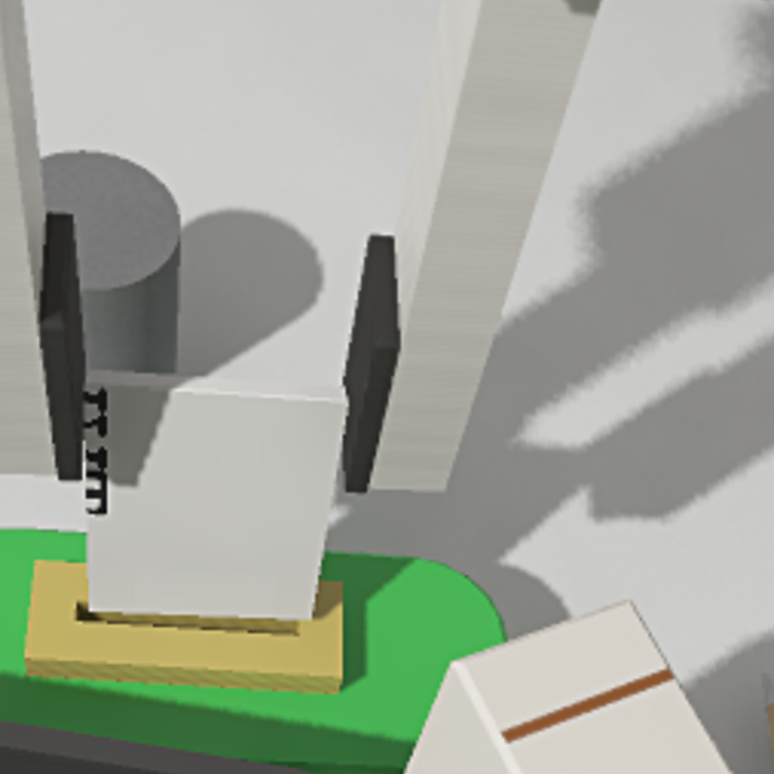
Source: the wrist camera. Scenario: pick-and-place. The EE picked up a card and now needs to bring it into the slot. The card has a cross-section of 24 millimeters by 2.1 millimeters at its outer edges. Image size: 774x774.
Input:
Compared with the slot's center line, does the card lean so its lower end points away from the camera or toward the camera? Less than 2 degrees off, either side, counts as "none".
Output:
toward
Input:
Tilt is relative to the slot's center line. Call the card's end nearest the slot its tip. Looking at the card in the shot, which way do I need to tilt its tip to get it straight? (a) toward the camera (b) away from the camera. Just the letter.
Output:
b
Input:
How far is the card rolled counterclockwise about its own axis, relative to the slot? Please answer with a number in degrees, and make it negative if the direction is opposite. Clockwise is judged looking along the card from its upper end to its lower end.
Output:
2
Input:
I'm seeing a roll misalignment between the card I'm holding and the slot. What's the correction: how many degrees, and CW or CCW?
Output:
2° CW
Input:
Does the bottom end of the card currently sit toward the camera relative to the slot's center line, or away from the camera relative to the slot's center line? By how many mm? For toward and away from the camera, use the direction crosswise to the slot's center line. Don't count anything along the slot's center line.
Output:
away, 0.5 mm
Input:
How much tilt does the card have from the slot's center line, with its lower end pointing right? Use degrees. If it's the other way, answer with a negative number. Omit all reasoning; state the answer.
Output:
0
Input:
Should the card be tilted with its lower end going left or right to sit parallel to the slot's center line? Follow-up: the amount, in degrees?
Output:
0 degrees
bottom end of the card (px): (201, 609)
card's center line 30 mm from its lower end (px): (217, 401)
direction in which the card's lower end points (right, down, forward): [-0.16, 0.59, 0.79]
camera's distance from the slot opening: 15.8 cm
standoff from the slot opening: 1.4 mm
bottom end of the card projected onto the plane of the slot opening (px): (200, 615)
